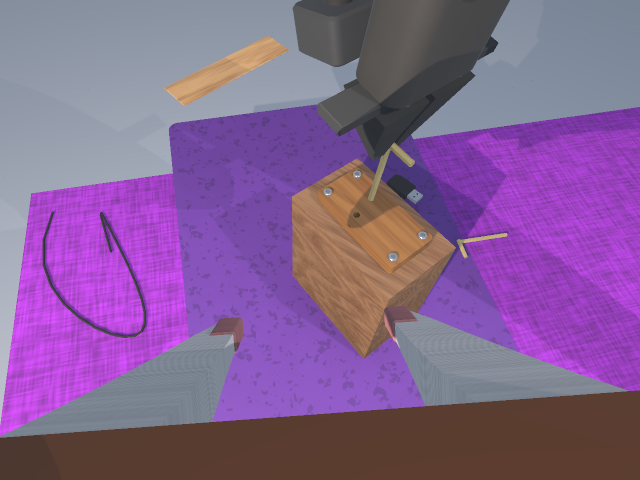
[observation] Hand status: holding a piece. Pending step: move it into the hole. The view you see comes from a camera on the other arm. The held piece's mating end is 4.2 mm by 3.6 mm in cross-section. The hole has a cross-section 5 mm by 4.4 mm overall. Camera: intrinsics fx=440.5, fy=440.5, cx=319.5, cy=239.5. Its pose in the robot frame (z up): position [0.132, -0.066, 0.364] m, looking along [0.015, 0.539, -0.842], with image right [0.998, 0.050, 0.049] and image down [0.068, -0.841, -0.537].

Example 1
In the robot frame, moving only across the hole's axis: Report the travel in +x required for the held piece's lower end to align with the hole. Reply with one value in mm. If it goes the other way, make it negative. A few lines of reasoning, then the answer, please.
Move right ≈ -6.8 mm, along [0.98, -0.18, 0.00]
Move away from the camera ≈ -3.7 mm, along [0.18, 0.98, 0.00]
x: -6.8 × 0.98 + -3.7 × 0.18 = -7.3 mm
Answer: -7.3

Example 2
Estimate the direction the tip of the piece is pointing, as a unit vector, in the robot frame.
[-0.05, 0.02, -1.00]

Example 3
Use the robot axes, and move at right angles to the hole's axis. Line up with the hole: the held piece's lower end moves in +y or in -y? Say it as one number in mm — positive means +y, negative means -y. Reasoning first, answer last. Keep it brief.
Move right ≈ -6.8 mm, along [0.98, -0.18, 0.00]
Move away from the camera ≈ -3.7 mm, along [0.18, 0.98, 0.00]
y: -6.8 × -0.18 + -3.7 × 0.98 = -2.4 mm
Answer: -2.4

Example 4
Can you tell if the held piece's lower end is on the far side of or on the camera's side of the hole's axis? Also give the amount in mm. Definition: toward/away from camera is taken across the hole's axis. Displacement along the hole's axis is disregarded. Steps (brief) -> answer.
Tip at (370, 199), hole at (356, 215)
Gap along the axis ≈ 15.0 mm
Pushed straight in, it lands at (367, 212)
Its miss has a component of 4.4 px away from the camera
Scale that way ≈ 1.21 px/mm
Offset = 4.4 / 1.21 = 3.6 mm
Answer: Far side, 3.6 mm

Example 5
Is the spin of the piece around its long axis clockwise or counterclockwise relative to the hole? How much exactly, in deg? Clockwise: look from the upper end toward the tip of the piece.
Unclear from this view: probably between 8° clockwise and 38° counterclockwise. A closer look or another angle would help.

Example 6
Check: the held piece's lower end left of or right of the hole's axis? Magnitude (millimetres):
Right, 6.8 mm

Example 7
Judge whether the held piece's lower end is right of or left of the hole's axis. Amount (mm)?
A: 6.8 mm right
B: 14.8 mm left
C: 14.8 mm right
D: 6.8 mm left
A

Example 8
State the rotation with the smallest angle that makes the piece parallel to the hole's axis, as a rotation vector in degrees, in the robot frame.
[-1, -3, 0]

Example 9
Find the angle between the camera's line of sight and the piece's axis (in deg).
38°

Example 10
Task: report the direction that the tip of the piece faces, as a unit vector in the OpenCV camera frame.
[-0.10, 0.51, 0.85]
